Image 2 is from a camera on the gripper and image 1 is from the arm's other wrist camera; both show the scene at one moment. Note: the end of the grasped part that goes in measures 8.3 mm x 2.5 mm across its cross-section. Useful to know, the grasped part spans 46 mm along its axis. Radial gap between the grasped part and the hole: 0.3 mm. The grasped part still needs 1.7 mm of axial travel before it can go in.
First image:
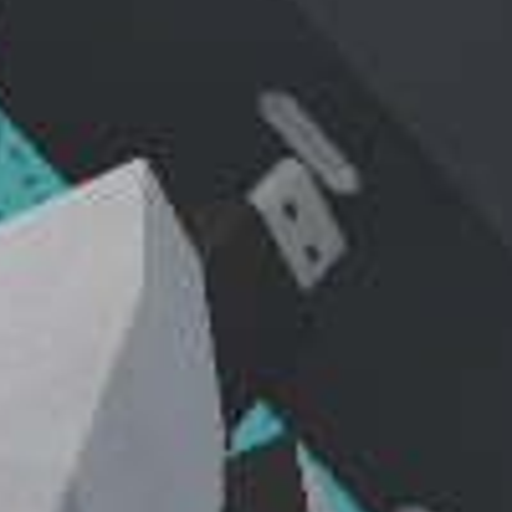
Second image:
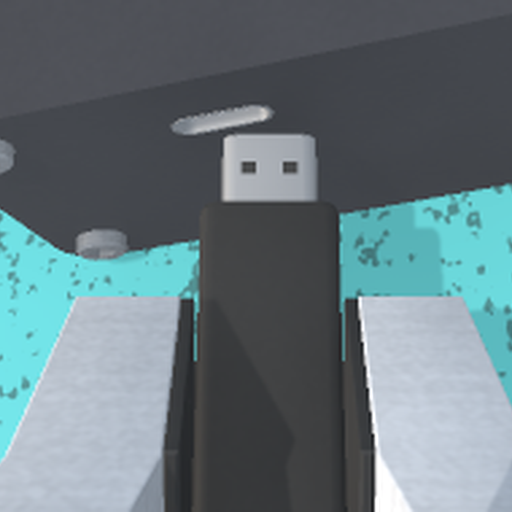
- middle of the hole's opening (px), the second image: [222, 120]
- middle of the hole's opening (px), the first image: [309, 142]
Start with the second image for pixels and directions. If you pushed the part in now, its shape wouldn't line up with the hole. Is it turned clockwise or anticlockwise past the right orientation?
It's turned clockwise past it.
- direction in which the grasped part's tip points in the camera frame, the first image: [0.62, -0.54, 0.57]
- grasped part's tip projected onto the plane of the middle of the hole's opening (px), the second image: [268, 121]
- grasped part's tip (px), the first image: [314, 203]
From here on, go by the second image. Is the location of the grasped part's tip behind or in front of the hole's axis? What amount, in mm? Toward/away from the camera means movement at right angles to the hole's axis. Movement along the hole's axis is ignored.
1 mm behind
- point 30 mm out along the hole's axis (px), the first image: [56, 445]
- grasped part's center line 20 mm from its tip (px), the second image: [269, 365]
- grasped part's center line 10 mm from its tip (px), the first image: [233, 291]
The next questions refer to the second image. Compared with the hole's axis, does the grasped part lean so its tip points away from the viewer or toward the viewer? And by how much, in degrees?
0°
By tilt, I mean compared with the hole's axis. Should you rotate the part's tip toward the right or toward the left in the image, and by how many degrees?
Toward the left, 4°
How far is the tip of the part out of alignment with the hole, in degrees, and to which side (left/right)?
4 degrees, right
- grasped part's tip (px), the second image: [269, 138]
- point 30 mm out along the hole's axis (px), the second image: [241, 474]
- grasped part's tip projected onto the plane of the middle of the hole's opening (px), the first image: [327, 188]
